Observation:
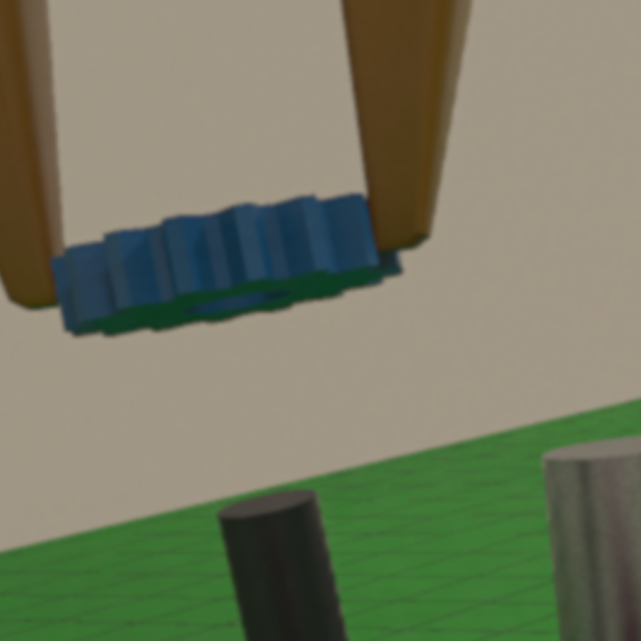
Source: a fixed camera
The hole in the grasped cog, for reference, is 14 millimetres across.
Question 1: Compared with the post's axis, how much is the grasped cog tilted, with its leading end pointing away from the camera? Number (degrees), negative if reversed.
-12
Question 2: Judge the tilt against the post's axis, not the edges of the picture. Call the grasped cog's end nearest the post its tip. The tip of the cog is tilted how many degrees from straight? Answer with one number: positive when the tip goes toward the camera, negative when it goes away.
+12°
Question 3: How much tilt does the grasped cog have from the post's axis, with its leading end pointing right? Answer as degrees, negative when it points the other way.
-1
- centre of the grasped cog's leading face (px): [237, 302]
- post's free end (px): [267, 503]
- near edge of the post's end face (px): [268, 512]
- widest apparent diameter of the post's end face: 103 px
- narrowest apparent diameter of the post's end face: 18 px
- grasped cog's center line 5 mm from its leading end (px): [230, 264]
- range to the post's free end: 34.7 cm
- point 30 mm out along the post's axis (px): [218, 281]
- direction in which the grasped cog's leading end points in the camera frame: [0.21, 0.98, -0.04]
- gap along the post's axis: 26.8 mm
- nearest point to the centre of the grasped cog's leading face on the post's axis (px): [223, 305]
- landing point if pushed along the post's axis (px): [280, 499]
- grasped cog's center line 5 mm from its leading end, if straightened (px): [229, 264]
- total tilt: 12°
